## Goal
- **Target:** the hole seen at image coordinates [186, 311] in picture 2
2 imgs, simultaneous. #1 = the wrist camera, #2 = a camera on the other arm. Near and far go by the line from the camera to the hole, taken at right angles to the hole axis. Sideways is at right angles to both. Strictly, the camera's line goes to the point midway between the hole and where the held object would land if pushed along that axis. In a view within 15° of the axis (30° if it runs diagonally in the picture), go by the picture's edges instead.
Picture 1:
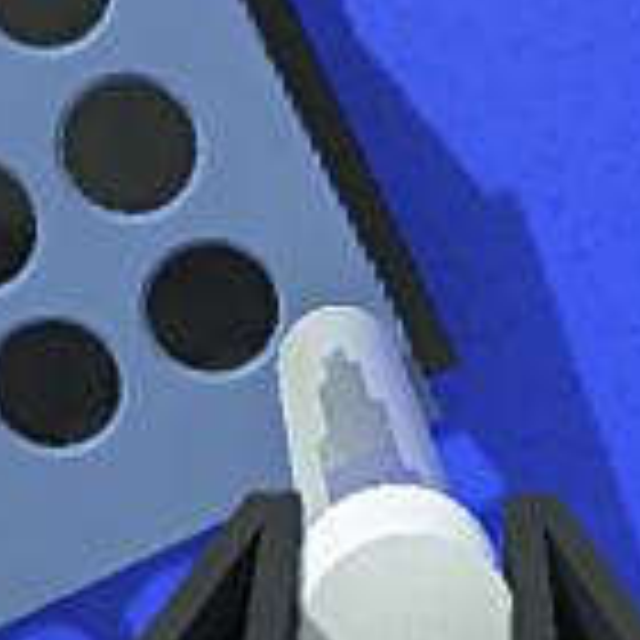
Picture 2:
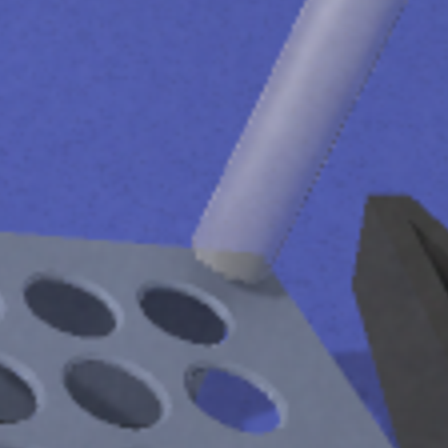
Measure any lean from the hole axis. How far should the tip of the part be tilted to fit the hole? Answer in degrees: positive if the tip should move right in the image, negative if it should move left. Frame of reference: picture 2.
+2°

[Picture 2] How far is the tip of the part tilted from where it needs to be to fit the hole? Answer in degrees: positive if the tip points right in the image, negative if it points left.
-2°

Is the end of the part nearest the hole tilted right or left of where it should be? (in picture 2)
left

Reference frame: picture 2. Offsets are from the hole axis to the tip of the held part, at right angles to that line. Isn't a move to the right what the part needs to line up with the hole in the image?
No

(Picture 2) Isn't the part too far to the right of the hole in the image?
Yes

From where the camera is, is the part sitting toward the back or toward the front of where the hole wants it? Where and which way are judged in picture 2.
back

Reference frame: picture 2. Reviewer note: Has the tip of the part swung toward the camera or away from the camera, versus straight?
The tip has swung 5° toward the camera.

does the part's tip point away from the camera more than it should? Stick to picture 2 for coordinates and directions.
no

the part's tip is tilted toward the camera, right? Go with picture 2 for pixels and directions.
yes
